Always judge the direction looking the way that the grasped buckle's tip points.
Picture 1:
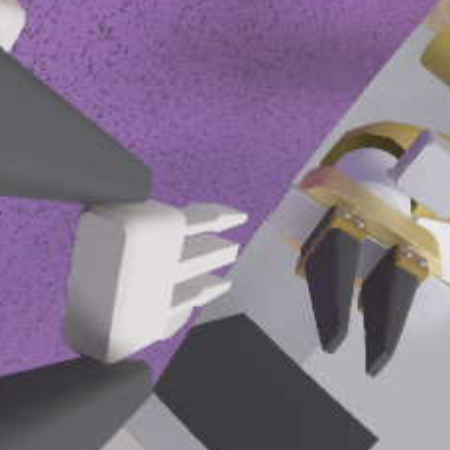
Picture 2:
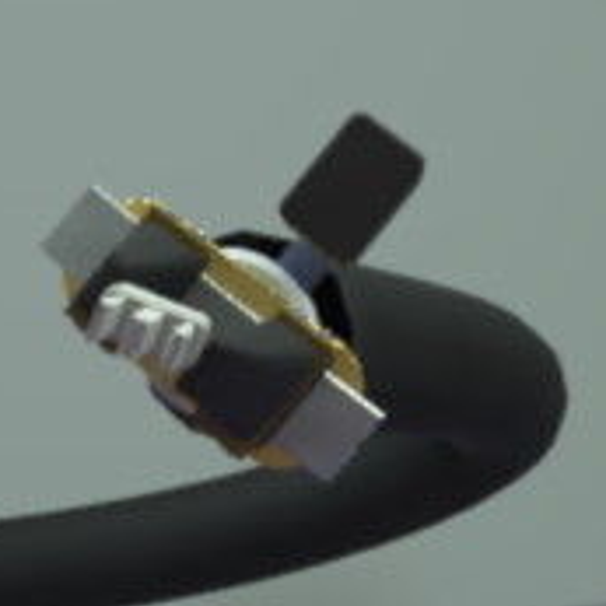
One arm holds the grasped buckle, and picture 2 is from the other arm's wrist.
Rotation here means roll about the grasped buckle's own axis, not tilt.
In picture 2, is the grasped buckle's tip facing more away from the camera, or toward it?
toward
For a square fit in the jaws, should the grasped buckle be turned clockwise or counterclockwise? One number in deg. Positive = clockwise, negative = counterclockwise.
-17.0
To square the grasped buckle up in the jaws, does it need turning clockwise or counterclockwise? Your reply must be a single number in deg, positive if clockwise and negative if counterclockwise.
-17.0
